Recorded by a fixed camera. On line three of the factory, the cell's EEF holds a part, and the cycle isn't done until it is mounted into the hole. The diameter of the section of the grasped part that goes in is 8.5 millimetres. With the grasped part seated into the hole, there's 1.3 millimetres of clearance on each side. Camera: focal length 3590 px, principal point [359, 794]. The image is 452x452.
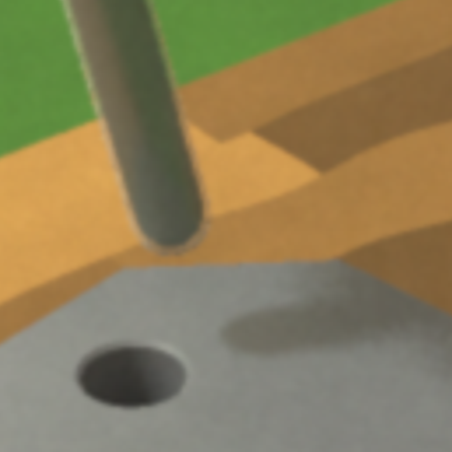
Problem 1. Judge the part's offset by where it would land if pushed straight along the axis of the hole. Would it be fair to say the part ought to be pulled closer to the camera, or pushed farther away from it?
pulled
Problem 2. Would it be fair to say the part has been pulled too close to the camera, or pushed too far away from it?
pushed
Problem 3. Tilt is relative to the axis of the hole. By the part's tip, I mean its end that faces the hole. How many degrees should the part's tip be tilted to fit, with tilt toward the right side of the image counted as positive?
-12°
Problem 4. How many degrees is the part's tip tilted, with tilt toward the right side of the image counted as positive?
12°
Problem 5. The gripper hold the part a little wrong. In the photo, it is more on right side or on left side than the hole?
Right side
